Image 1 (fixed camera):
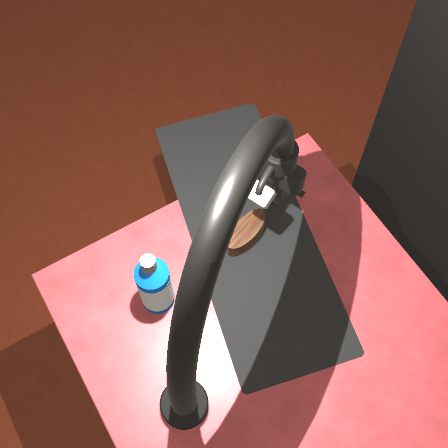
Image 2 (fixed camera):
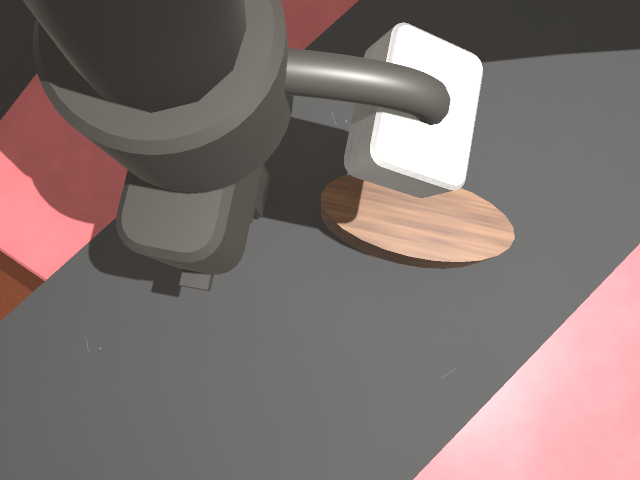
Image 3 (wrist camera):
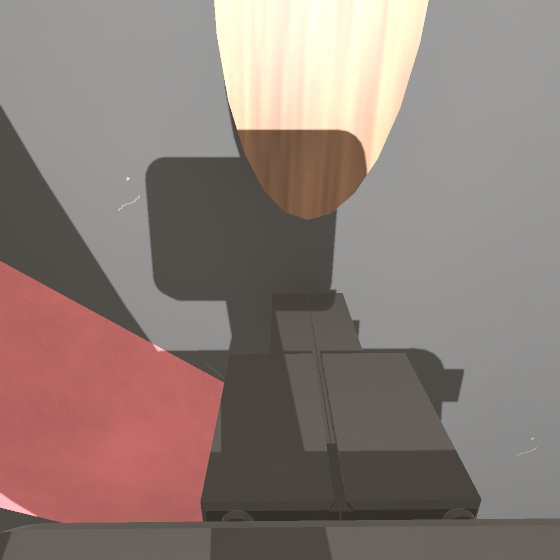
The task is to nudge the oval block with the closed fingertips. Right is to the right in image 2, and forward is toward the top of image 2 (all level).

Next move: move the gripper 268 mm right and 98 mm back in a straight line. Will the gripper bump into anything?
Yes.
